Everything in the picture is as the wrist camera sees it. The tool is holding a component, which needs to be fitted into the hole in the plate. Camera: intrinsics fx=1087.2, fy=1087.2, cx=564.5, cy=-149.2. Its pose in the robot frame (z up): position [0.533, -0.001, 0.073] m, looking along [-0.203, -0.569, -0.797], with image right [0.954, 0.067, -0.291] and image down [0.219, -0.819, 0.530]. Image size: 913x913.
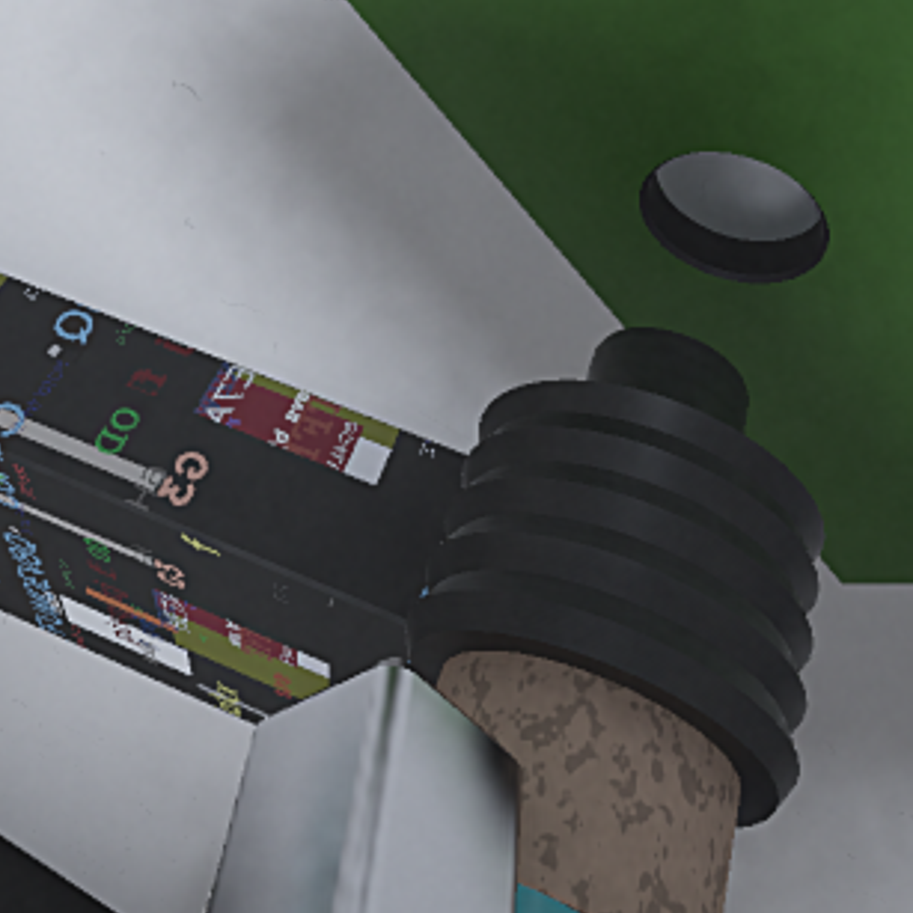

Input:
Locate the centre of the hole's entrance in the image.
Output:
x=731, y=220

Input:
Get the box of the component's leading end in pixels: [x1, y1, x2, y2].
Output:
[598, 327, 746, 420]

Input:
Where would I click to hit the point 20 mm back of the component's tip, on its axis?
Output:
x=609, y=632

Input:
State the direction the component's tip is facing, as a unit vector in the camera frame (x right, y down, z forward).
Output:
[0.30, -0.54, 0.79]

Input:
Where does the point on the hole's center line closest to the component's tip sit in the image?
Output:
x=711, y=316

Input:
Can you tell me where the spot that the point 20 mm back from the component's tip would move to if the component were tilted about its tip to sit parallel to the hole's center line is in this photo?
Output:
x=611, y=631

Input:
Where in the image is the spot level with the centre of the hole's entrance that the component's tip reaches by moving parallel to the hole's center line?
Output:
x=693, y=280

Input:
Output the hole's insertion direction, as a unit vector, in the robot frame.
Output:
[0.00, 0.00, -1.00]

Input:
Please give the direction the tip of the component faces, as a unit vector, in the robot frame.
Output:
[0.00, 0.01, -1.00]

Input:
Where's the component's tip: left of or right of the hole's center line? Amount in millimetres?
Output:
left, 2.2 mm

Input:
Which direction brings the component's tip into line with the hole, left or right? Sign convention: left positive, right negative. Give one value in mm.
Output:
-2.2

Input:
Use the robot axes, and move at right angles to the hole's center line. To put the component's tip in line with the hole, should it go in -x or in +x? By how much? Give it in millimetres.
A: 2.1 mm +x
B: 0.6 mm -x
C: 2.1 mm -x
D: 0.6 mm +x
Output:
A

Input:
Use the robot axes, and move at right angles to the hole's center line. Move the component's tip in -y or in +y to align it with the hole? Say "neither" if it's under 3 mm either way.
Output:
+y

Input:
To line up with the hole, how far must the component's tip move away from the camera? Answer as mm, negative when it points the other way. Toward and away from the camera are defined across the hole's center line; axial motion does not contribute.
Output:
-9.9

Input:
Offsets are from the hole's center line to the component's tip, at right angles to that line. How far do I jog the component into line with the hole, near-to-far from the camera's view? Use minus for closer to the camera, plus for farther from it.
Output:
-9.9 mm

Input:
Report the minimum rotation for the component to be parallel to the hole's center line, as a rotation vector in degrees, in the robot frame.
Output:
[-1, 0, 0]
